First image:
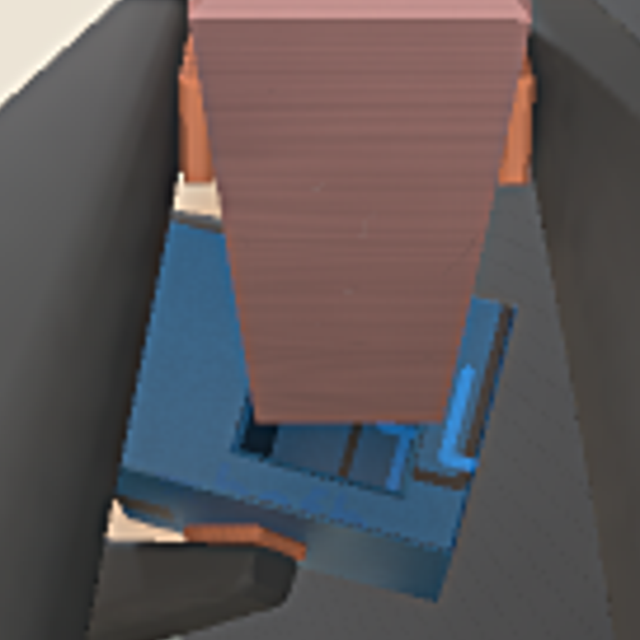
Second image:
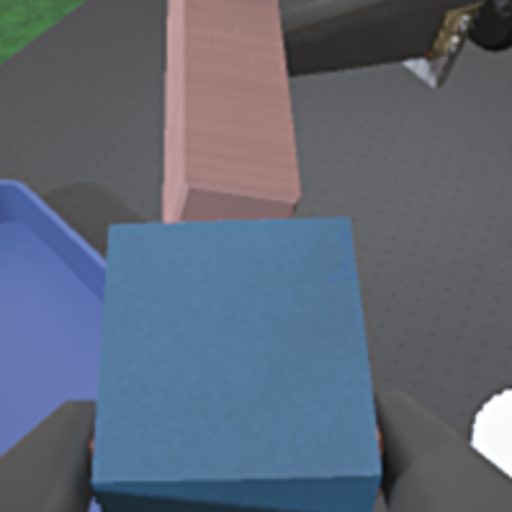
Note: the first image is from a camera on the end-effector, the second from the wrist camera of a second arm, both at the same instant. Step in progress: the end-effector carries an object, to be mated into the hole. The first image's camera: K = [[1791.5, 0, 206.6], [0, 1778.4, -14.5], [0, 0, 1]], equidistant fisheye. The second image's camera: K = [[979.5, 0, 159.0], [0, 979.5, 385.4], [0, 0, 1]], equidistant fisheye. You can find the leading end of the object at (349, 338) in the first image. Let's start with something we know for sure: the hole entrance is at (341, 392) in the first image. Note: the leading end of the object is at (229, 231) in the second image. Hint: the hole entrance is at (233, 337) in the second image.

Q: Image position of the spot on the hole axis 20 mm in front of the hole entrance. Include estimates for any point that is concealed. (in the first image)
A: (340, 343)
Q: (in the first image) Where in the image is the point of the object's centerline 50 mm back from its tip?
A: (354, 155)
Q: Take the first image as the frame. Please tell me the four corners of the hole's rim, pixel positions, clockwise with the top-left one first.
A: (284, 297), (442, 336), (400, 490), (238, 448)
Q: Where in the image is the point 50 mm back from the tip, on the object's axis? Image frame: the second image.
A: (221, 51)
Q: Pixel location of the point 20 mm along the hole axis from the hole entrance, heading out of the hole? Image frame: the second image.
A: (230, 238)
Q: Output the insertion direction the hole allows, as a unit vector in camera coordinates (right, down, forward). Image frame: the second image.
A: [-0.02, 0.83, -0.55]
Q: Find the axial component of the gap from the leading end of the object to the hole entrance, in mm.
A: 22.4 mm
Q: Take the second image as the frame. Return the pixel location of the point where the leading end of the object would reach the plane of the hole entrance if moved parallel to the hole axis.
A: (233, 341)
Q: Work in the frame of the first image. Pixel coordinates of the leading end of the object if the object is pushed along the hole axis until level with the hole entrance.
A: (349, 393)
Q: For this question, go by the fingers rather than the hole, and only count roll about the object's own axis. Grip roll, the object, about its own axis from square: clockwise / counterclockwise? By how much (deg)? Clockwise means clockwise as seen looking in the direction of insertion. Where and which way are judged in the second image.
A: 0.0°
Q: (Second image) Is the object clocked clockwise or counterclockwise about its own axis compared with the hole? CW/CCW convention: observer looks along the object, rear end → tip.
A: counterclockwise
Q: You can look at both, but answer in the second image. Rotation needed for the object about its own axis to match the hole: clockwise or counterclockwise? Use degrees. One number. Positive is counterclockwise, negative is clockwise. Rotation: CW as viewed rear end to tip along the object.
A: -14.7
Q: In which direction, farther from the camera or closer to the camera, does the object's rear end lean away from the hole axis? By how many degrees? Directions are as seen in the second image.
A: farther, 0.5°
